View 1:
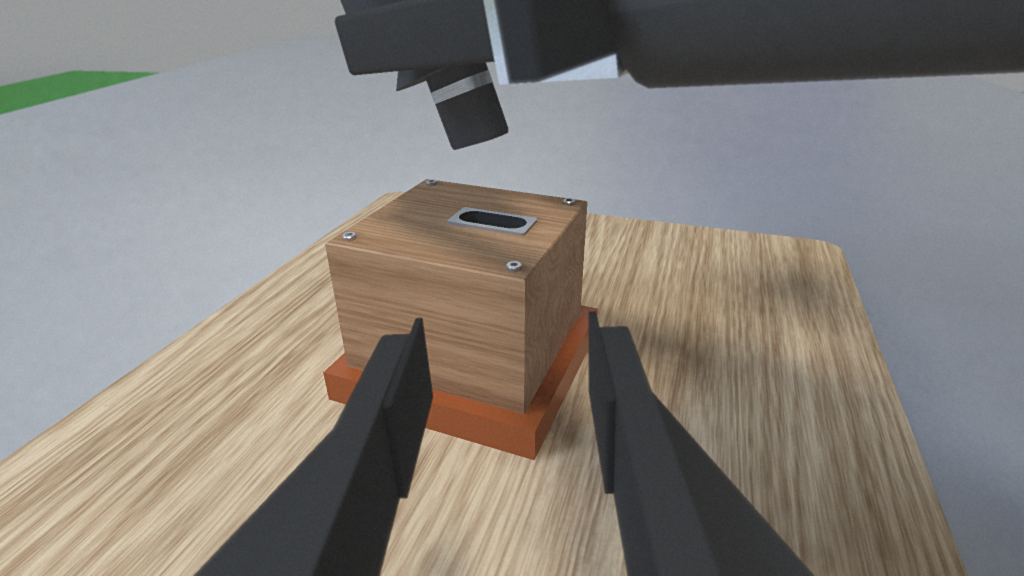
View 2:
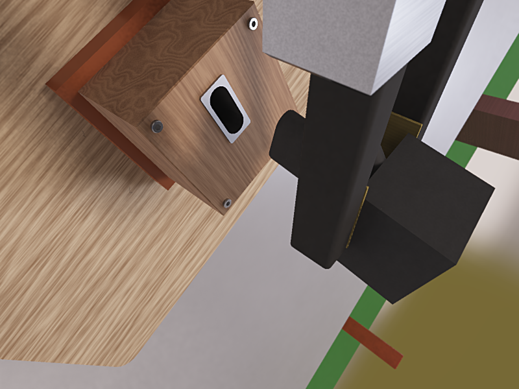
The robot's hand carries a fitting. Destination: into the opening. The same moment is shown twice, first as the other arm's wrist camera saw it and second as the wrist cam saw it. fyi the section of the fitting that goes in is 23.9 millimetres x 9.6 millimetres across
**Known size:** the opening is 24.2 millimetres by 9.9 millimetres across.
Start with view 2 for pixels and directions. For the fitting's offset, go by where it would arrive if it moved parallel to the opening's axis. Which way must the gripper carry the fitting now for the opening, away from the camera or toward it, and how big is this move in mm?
Toward the camera, 3 mm.

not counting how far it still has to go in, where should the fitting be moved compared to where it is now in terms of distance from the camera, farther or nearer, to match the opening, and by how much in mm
nearer, 3 mm

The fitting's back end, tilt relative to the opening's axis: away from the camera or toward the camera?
away

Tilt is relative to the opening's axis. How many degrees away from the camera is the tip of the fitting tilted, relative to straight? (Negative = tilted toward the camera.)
-19°

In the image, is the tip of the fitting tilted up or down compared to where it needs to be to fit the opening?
up

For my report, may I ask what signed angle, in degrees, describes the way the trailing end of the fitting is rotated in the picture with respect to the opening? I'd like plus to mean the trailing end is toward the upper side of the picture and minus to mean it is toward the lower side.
-11°

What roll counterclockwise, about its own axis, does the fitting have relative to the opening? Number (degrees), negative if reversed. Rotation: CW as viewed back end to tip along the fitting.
-21
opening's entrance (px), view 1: [492, 219]
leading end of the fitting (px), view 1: [480, 141]
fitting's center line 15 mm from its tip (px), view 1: [463, 94]
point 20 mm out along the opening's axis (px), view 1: [491, 161]
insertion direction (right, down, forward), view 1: [0.00, 0.87, 0.50]
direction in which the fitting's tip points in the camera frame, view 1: [0.33, 0.89, 0.31]
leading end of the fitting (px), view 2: [279, 133]
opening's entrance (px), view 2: [227, 111]
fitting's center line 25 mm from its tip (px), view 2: [334, 172]
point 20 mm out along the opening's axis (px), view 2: [262, 126]
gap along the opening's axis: 27 mm
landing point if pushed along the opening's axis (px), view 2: [232, 113]
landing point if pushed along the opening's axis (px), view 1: [482, 219]
